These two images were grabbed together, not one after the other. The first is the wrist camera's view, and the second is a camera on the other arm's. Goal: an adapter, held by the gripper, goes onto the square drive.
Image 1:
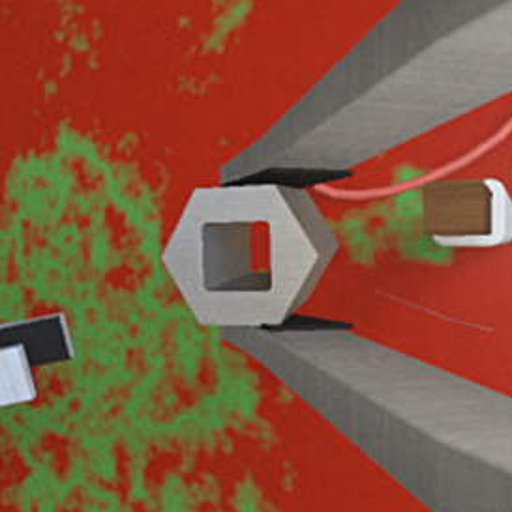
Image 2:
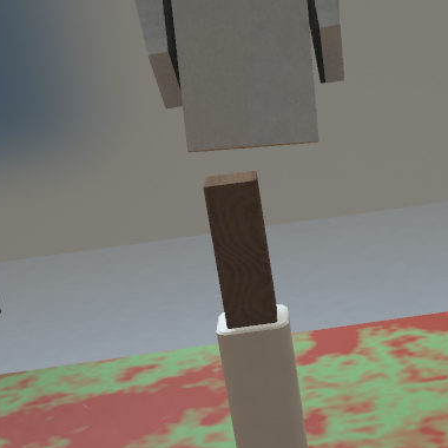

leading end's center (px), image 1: [276, 245]
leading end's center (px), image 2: [254, 147]

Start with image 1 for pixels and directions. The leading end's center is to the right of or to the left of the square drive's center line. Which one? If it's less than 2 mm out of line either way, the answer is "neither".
left

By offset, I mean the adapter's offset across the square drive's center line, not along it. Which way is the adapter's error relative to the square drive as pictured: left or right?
Left

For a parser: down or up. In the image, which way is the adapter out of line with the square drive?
down
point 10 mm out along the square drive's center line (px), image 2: [223, 137]
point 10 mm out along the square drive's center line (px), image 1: [447, 205]
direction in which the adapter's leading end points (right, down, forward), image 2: [0.08, 0.98, 0.20]
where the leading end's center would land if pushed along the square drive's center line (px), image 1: [293, 244]
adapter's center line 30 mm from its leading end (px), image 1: [247, 253]
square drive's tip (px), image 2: [230, 178]
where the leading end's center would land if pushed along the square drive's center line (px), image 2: [263, 208]

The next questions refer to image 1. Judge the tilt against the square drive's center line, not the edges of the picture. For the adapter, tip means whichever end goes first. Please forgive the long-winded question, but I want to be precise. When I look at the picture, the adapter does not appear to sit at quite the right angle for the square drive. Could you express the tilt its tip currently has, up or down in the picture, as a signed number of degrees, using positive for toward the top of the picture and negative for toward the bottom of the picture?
+3°

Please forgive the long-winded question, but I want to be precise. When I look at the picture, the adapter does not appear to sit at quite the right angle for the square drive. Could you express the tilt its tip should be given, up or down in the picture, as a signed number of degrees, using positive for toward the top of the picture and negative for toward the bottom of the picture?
-3°
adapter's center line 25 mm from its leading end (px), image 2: [242, 20]
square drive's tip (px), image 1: [452, 207]

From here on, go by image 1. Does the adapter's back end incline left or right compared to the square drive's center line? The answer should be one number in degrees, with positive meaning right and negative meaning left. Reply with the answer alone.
9

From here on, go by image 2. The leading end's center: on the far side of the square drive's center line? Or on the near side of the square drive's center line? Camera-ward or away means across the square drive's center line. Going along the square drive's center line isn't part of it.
near side

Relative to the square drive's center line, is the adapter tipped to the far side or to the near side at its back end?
far side

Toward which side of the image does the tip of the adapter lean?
Left
